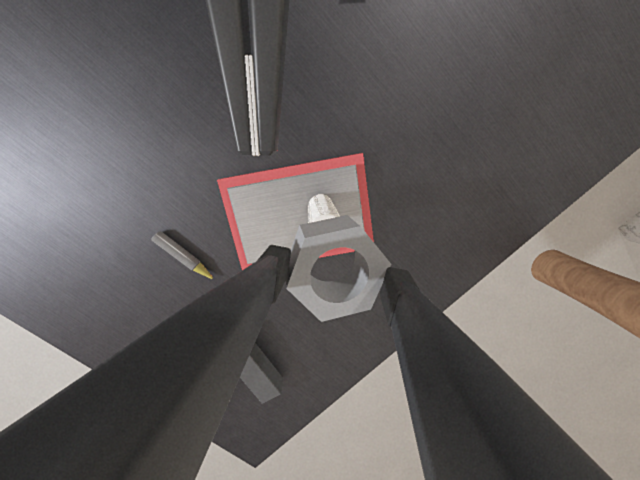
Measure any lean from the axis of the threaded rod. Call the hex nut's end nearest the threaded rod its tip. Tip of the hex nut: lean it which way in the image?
Right
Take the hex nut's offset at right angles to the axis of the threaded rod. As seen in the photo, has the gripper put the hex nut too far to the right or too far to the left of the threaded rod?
It has put it too far to the left.
